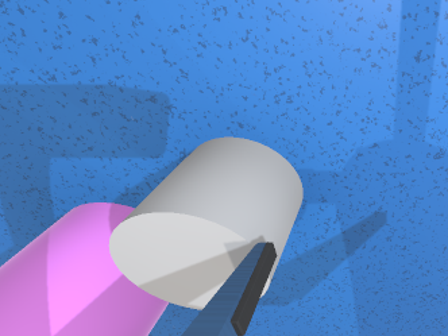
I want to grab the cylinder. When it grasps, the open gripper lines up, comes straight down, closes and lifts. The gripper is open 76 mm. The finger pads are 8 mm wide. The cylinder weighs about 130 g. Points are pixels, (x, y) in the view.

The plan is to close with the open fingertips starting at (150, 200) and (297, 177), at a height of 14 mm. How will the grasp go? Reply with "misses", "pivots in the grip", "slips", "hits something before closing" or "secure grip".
secure grip
